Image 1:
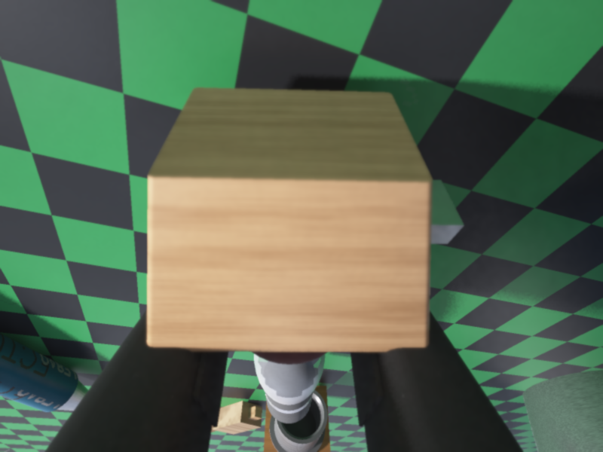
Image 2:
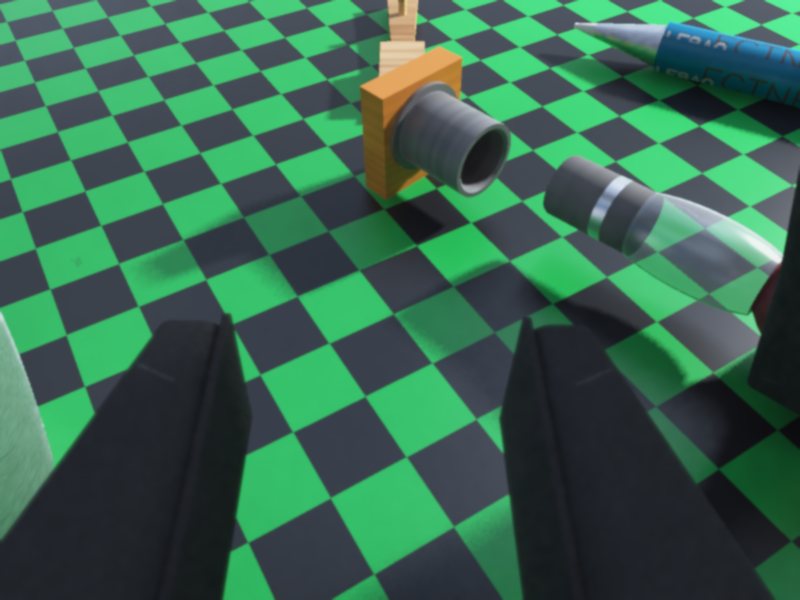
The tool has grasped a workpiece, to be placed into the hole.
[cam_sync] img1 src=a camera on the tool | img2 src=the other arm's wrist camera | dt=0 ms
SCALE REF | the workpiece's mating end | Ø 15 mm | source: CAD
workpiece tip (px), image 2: [561, 183]
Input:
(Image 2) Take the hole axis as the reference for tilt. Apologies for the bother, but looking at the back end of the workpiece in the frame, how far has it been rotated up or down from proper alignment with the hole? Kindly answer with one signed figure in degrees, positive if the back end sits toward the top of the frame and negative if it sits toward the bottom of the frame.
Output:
+2°
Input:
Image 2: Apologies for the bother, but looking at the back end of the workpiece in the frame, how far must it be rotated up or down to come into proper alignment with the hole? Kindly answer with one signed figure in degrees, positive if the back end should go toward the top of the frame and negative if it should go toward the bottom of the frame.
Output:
-2°
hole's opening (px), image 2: [484, 161]
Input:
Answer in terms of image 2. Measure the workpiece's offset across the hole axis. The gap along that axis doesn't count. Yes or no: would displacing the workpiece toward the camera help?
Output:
Yes
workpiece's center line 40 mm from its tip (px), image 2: [722, 265]
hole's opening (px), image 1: [301, 413]
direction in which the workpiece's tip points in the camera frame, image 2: [-0.73, -0.50, 0.47]
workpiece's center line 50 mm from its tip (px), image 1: [290, 329]
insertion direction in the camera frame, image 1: [-0.09, 0.69, 0.71]
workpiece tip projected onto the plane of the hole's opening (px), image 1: [285, 413]
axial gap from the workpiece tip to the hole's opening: 19 mm
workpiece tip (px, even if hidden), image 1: [289, 398]
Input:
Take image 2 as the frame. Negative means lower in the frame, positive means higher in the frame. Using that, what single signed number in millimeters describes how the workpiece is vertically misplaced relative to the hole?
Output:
+4 mm
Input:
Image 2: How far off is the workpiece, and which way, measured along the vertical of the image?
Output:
4 mm toward the top
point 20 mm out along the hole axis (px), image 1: [307, 396]
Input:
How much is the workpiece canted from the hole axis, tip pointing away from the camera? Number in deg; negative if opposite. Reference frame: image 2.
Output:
-2
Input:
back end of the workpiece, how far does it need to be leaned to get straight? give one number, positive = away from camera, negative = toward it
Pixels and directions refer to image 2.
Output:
-2°
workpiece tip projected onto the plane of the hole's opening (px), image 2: [501, 150]
